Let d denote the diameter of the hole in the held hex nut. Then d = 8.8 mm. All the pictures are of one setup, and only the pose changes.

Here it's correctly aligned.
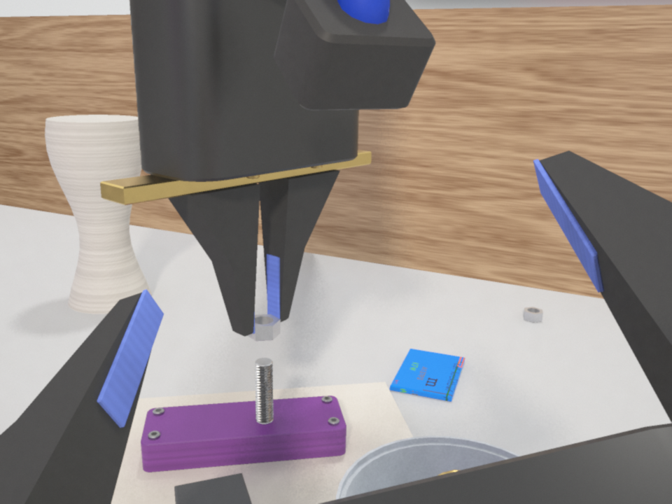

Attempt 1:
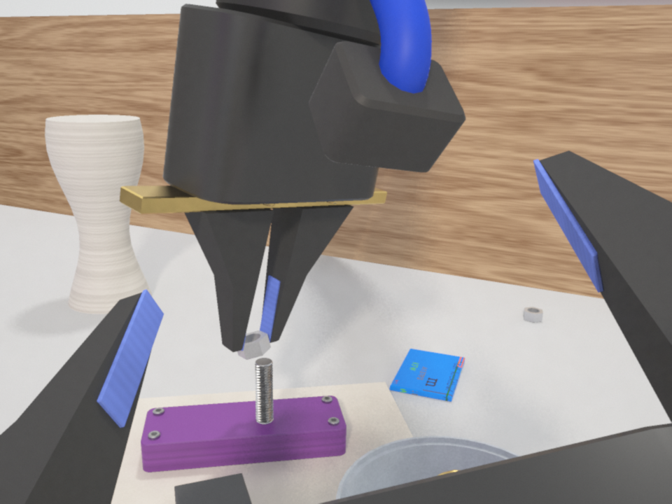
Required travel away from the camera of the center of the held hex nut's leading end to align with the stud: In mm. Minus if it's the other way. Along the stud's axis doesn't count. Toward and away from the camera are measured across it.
-3

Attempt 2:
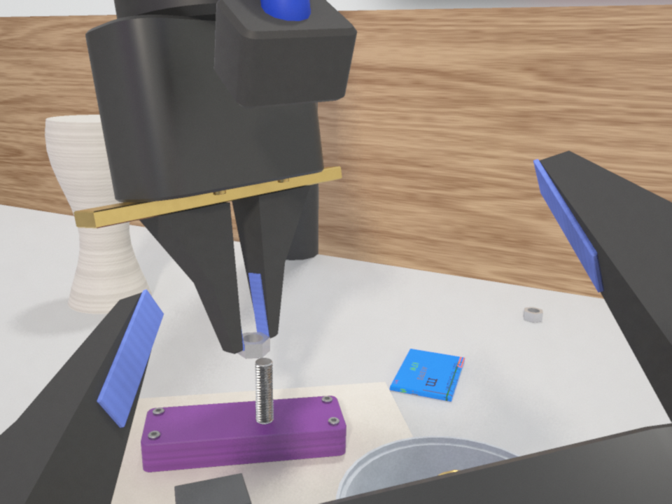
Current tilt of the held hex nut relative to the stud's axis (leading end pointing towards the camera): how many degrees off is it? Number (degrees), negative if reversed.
+1
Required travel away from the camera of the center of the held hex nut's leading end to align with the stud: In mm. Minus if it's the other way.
-3

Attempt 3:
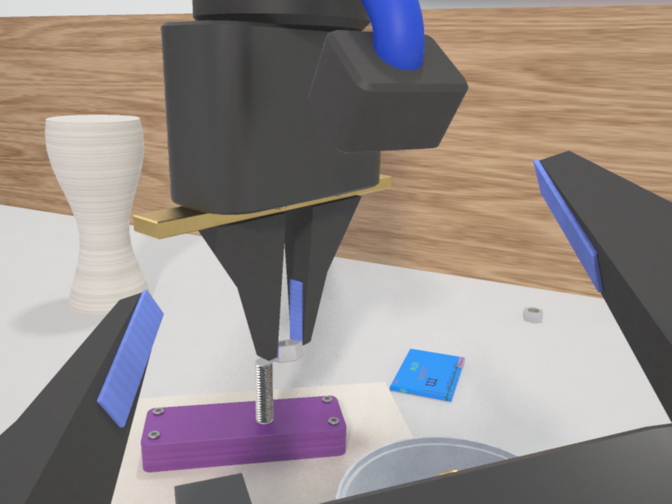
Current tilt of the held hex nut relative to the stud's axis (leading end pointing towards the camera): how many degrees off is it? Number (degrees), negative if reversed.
+12
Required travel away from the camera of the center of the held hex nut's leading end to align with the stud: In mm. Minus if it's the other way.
+1

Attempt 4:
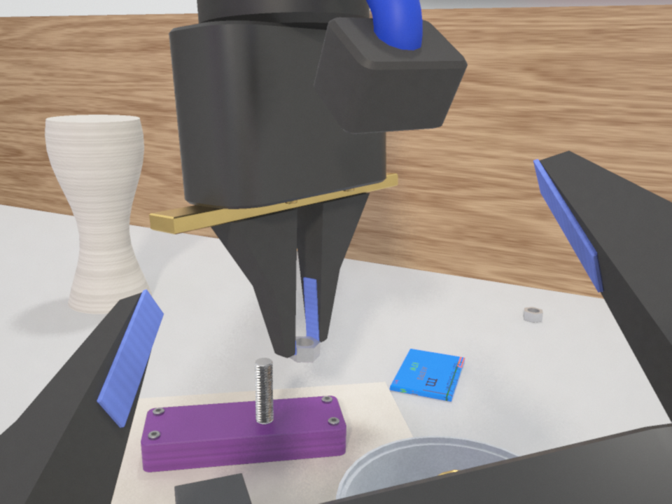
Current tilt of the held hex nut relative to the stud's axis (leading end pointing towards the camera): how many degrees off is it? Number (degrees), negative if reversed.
+1
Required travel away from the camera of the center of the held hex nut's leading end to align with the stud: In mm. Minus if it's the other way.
-2

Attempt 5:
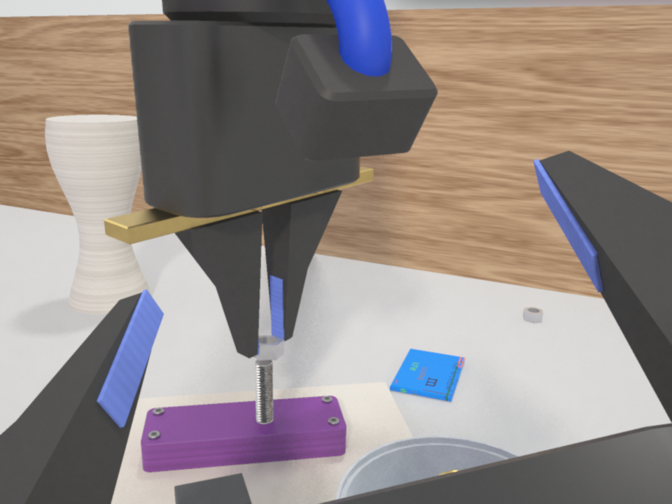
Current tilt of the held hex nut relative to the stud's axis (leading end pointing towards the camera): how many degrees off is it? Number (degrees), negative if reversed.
+5

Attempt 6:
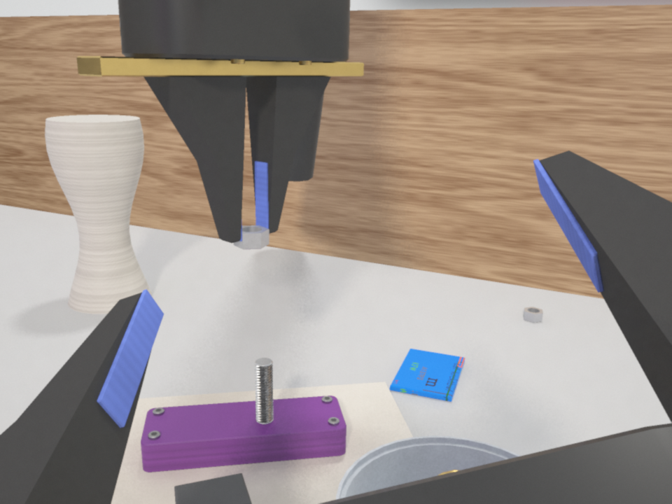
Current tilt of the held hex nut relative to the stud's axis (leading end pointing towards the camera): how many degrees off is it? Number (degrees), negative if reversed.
0
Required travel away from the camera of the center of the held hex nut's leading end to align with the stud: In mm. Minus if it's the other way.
-3

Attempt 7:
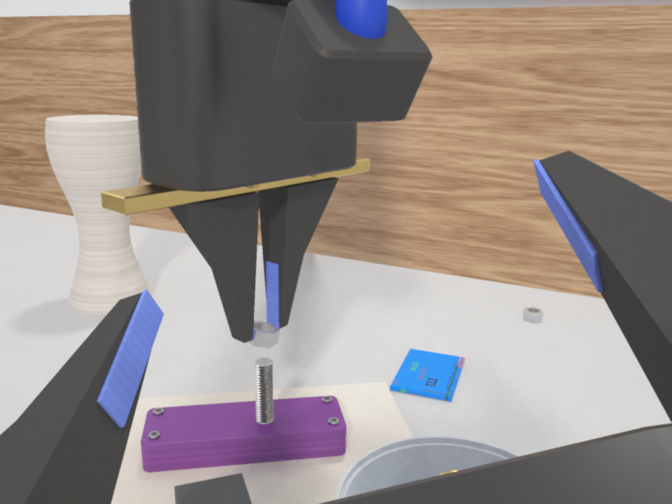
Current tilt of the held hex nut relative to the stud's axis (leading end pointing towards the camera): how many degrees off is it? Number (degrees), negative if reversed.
+2
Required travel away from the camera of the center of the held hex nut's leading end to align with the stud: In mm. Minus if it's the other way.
-1
